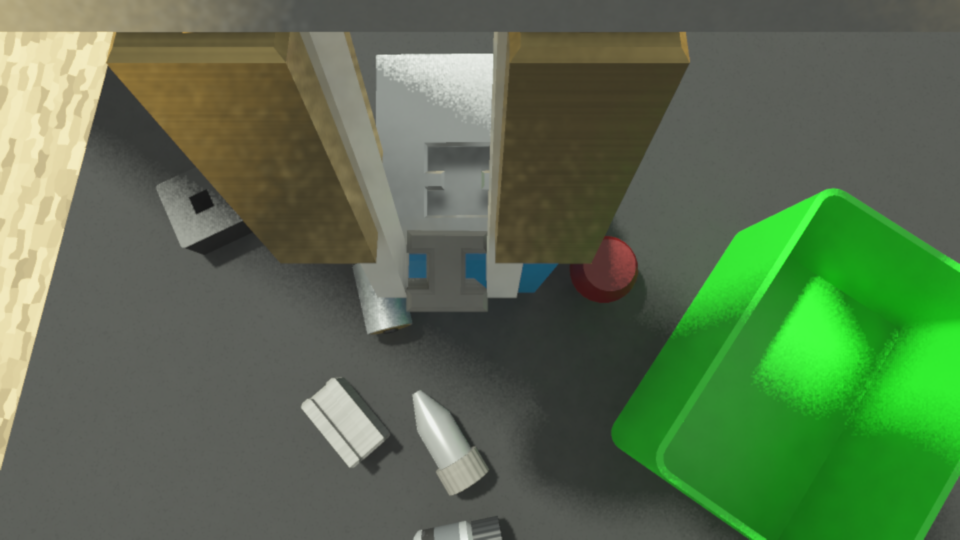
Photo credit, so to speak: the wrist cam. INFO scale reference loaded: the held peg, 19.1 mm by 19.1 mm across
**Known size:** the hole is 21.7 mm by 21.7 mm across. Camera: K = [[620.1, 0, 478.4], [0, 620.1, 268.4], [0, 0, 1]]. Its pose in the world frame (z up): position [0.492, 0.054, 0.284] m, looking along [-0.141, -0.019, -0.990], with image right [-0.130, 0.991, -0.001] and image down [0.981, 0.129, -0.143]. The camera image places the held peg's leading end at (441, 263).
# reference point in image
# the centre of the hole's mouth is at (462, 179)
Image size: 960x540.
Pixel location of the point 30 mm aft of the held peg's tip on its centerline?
(446, 269)

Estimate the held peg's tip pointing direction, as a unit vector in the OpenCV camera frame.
[-0.10, -0.06, 0.99]

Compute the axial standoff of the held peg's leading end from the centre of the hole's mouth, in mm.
3.9 mm

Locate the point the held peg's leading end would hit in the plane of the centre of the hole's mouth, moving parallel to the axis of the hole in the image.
(441, 265)

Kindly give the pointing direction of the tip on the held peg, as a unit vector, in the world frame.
[-0.19, -0.13, -0.97]

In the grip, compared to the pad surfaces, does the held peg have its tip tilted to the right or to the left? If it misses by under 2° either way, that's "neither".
Left

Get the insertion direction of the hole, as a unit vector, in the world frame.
[0.00, 0.00, -1.00]

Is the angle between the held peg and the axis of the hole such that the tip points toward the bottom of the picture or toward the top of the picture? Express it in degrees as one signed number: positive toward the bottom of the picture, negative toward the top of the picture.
-12

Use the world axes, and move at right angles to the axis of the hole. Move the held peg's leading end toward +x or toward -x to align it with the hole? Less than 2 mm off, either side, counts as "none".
-x

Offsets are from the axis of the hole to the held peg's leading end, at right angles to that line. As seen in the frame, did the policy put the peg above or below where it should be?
Below

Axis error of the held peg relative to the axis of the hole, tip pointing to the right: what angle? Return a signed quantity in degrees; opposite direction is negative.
-6

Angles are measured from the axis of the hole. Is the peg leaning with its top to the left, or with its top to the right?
Top to the right
